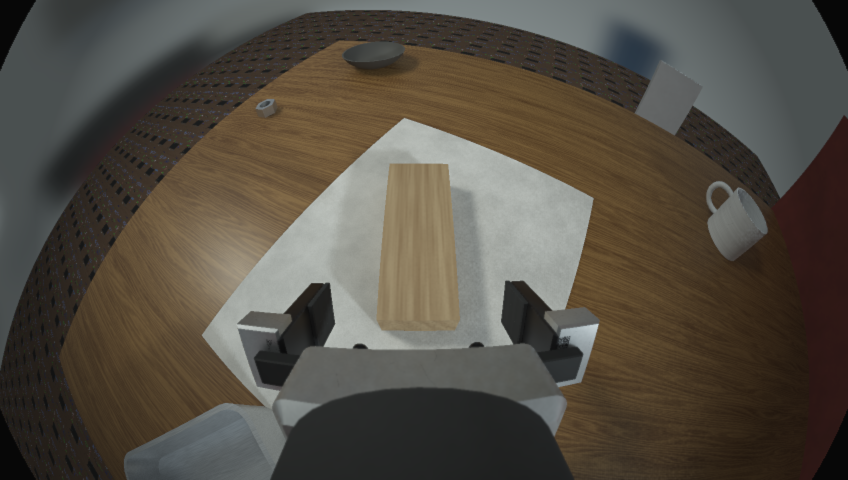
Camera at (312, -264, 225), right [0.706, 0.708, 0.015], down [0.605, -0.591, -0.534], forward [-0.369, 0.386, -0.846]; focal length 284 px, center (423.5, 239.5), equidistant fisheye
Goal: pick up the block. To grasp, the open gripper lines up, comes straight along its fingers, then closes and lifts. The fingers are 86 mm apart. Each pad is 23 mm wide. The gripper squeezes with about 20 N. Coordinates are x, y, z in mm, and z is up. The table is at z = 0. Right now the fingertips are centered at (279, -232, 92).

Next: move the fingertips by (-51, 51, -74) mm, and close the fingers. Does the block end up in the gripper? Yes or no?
Yes

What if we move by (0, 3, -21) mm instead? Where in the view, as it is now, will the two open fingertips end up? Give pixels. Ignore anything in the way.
(346, 312) and (496, 310)

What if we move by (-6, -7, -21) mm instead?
(327, 317) and (477, 316)
